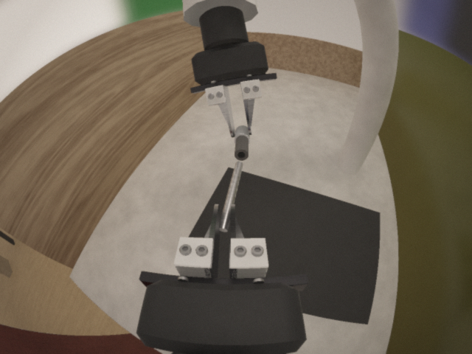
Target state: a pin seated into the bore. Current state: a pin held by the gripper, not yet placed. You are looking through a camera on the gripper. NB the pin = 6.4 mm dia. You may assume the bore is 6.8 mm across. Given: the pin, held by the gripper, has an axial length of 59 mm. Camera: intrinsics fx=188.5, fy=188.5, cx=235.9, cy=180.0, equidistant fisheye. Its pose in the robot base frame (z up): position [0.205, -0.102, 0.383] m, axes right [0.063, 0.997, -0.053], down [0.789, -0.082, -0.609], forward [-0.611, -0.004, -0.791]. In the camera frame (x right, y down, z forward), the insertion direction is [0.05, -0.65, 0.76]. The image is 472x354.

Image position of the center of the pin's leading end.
(239, 163)
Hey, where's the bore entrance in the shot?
(241, 155)
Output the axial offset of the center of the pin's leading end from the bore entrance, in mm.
11.8 mm
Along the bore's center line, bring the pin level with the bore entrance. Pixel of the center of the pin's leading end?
(239, 156)
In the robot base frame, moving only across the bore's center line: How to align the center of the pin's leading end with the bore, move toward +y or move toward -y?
+y
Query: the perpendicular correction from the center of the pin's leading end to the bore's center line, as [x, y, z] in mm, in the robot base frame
[-0.1, 1.5, 1.1]
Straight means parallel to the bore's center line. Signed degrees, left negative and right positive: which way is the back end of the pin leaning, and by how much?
-8°
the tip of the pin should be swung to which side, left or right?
left
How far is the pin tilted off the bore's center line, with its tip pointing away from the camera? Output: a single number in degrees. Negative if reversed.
-13
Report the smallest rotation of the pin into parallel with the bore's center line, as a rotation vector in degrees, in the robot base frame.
[-3, -12, 9]
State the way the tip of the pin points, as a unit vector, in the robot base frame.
[-0.97, 0.26, 0.01]
